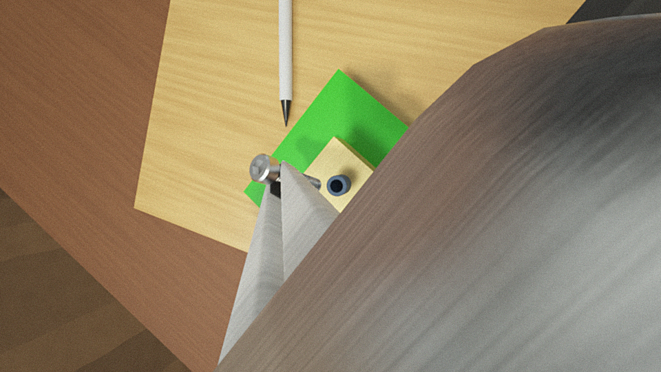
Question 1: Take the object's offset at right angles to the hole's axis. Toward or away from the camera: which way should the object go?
Toward the camera

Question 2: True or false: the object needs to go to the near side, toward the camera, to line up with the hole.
True

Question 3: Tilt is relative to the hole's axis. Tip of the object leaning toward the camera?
Yes

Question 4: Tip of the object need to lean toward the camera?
No

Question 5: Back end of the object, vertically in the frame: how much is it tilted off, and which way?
21°, up

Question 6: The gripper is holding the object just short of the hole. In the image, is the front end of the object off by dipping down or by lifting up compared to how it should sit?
down

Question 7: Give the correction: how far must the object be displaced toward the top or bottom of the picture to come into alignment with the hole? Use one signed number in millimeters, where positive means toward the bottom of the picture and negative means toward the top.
+3.1 mm

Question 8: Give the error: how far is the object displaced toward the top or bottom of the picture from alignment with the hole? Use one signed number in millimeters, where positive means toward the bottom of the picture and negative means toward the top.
-3.1 mm

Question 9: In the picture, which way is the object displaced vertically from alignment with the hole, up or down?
Up
